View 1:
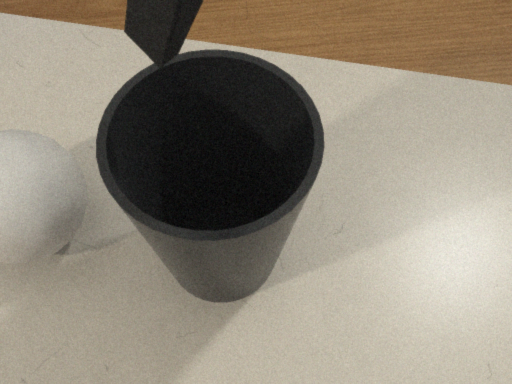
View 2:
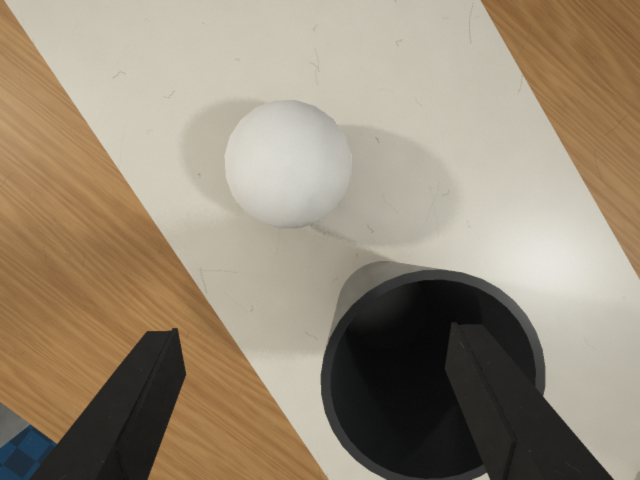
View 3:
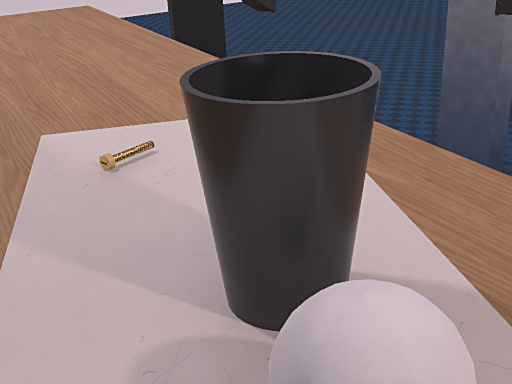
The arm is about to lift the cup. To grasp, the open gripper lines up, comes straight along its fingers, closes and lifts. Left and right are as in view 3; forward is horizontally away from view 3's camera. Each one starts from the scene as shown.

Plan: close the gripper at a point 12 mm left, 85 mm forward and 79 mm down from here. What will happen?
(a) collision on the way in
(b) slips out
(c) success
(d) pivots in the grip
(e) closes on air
e

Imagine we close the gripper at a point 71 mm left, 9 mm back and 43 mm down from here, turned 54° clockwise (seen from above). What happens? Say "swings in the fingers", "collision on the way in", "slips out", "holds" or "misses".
collision on the way in
